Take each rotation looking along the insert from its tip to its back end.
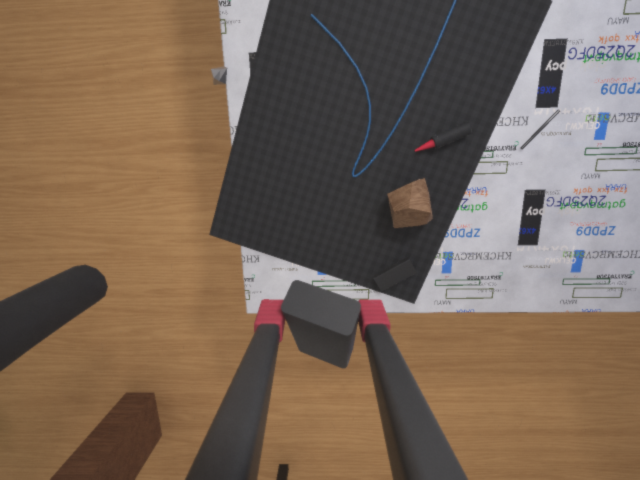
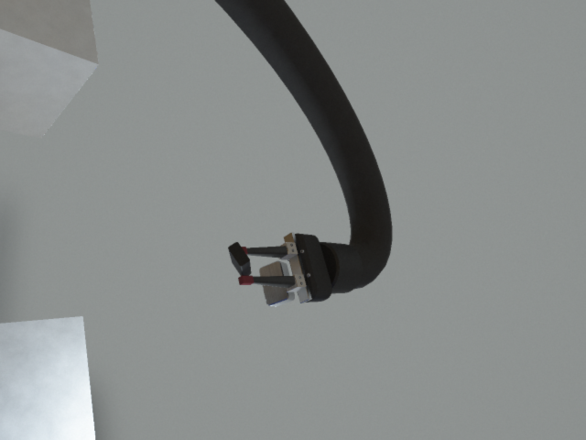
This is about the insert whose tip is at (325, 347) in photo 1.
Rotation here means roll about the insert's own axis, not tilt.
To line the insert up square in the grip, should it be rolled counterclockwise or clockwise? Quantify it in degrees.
clockwise, 22°

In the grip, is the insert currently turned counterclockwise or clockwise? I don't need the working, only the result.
counterclockwise
